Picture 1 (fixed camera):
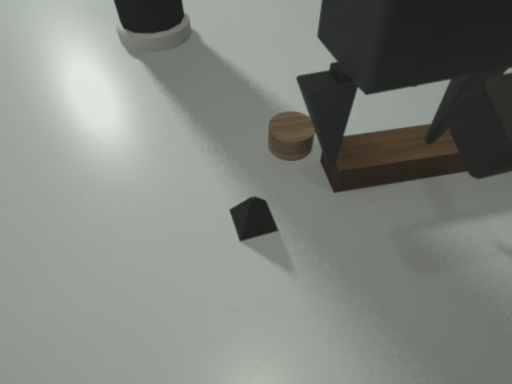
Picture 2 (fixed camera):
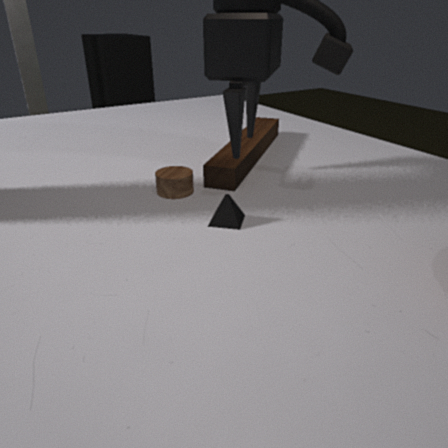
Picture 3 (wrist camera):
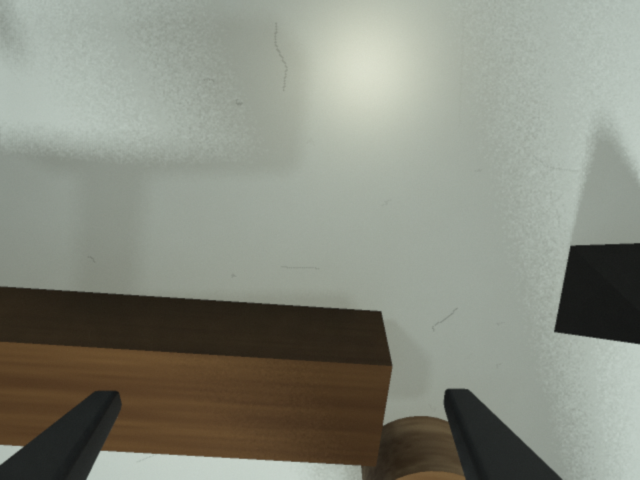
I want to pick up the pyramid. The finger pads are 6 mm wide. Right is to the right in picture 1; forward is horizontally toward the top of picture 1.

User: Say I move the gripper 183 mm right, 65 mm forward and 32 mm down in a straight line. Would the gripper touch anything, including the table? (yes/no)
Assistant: yes
